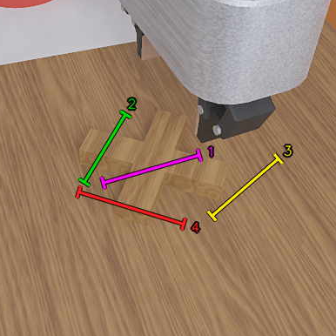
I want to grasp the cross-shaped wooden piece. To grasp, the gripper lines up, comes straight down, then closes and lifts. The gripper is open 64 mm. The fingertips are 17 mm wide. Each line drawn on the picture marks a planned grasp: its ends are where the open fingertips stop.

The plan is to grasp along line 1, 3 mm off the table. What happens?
It's held firmly, and lifts cleanly.
